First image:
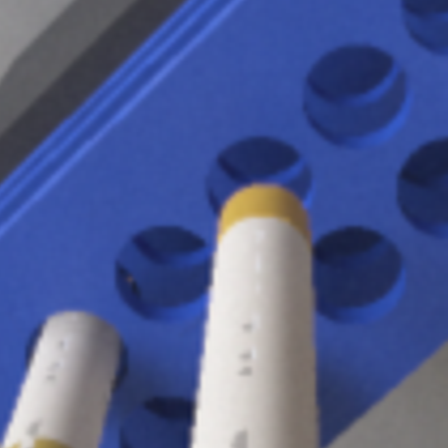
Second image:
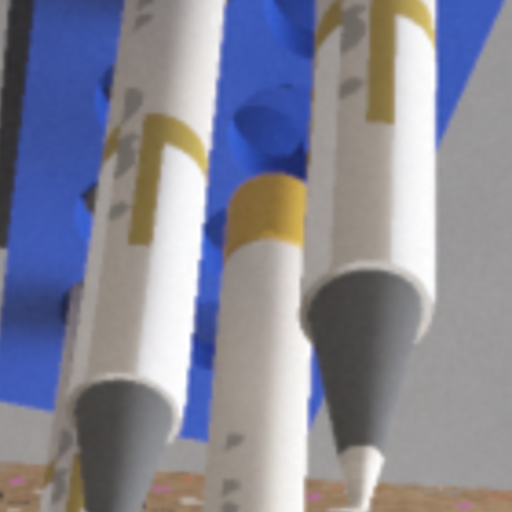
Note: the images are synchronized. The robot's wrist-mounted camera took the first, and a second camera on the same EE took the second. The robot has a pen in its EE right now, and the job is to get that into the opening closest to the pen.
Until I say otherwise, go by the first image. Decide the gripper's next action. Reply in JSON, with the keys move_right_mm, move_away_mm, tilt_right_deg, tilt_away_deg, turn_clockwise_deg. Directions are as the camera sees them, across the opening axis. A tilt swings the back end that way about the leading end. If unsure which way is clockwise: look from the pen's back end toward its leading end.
{"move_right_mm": -0.7, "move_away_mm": -0.3, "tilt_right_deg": 0, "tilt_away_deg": 0, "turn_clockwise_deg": 0}
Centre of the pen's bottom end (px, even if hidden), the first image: [265, 224]
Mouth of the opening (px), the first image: [260, 187]
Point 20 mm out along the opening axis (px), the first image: [257, 249]
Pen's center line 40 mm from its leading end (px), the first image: [258, 386]
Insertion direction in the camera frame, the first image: [0.02, -0.26, 0.96]
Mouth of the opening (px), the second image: [283, 136]
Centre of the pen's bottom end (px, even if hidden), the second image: [272, 206]
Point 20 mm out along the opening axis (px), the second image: [275, 259]
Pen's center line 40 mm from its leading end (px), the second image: [254, 482]
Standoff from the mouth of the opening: 11.5 mm
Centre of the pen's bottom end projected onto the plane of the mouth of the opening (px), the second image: [277, 137]
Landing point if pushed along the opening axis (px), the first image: [266, 190]
